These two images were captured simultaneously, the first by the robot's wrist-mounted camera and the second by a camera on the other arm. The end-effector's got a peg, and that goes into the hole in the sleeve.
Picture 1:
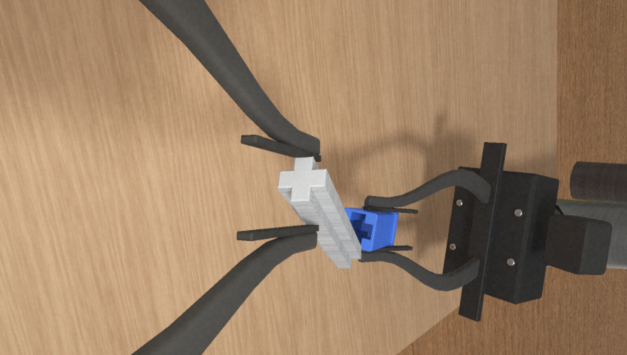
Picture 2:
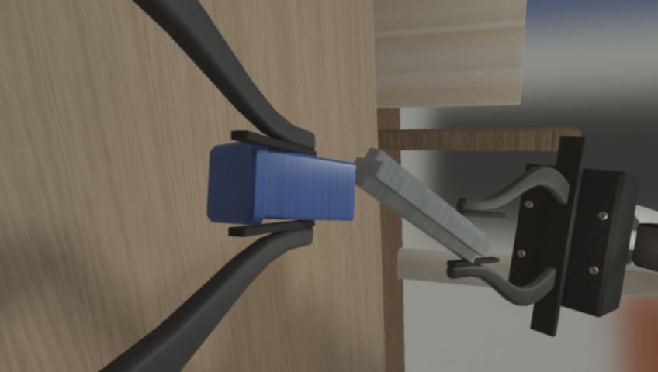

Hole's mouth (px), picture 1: (356, 229)
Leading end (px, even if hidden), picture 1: (345, 253)
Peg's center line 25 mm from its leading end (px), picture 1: (335, 236)
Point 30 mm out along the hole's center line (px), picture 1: (334, 231)
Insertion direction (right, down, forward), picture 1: [0.41, 0.07, 0.91]
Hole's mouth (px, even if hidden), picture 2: (334, 191)
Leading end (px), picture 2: (365, 165)
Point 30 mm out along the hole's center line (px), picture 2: (387, 196)
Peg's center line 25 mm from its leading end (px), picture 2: (406, 196)
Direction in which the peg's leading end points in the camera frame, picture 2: [-0.68, -0.45, -0.57]
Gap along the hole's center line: 14.2 mm
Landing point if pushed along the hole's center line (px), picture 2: (338, 160)
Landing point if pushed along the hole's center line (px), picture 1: (355, 250)
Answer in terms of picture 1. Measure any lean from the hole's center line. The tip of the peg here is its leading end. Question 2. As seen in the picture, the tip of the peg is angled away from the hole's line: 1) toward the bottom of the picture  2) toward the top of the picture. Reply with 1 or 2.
1
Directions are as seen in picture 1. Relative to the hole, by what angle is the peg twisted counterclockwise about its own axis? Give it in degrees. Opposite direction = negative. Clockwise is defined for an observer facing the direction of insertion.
+14
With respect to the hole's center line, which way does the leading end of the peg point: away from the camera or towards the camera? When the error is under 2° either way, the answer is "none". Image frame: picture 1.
Away
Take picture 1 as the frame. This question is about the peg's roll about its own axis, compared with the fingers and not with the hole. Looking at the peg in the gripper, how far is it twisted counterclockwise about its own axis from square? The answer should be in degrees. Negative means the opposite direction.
+3
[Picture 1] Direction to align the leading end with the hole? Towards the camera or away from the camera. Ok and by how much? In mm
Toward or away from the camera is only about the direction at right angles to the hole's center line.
2.8 mm towards
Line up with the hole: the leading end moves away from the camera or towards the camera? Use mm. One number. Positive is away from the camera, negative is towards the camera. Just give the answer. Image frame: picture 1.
-2.8
